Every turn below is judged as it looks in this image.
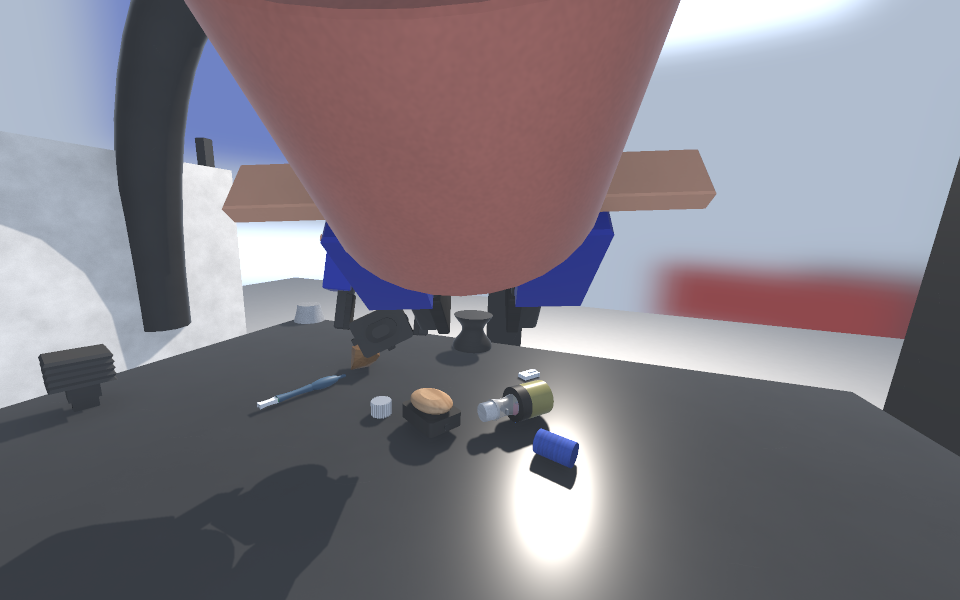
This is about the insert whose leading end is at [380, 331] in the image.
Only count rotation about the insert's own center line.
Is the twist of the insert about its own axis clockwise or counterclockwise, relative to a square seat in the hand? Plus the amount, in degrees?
31° counterclockwise
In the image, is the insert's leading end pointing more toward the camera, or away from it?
toward
